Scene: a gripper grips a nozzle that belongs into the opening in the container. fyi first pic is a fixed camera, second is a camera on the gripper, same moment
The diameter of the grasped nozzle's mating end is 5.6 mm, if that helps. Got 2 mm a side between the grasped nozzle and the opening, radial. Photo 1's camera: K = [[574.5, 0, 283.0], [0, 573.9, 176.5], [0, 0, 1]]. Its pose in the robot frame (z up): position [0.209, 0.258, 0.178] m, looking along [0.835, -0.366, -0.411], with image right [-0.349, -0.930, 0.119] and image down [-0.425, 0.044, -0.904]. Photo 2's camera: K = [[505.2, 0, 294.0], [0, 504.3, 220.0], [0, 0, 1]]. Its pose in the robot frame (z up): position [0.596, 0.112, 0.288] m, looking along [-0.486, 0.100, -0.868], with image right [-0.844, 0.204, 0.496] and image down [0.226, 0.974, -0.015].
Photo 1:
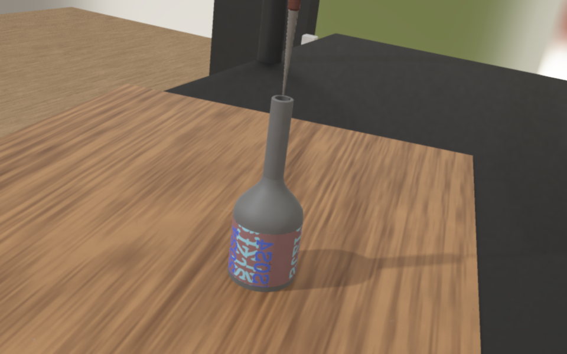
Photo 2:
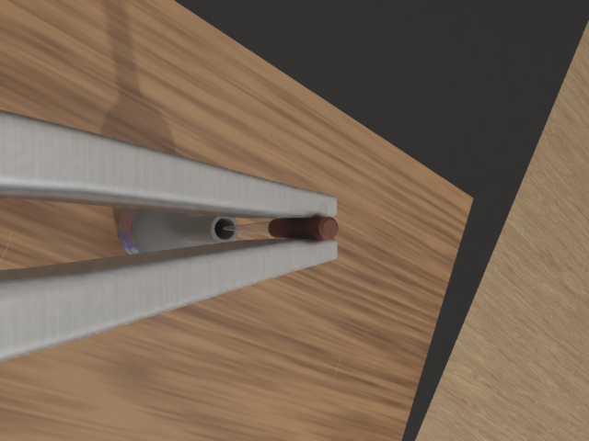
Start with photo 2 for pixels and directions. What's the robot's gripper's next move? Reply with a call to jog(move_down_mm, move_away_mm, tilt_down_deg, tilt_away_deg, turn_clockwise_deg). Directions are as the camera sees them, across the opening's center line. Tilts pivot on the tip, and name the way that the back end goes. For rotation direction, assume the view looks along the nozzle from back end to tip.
jog(0.2, 1.0, 0, 1, 0)
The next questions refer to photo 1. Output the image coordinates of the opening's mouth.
x=282, y=98
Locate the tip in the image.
x=283, y=95
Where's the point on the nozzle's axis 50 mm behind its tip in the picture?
x=293, y=9
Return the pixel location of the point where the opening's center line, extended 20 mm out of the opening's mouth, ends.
x=286, y=65
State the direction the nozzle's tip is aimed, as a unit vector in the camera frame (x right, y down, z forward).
[-0.12, 0.91, 0.40]
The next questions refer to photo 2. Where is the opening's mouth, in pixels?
x=224, y=228
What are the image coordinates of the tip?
x=224, y=228
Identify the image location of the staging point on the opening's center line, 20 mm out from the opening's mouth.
x=243, y=228
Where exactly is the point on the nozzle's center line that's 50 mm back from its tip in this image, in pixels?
x=275, y=228
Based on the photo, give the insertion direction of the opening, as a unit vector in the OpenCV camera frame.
[-0.50, 0.01, 0.87]
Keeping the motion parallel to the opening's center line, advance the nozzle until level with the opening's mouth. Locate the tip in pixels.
x=222, y=228
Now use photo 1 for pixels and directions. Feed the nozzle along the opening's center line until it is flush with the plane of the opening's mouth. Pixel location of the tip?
x=282, y=97
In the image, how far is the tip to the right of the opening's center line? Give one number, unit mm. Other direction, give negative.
0.0
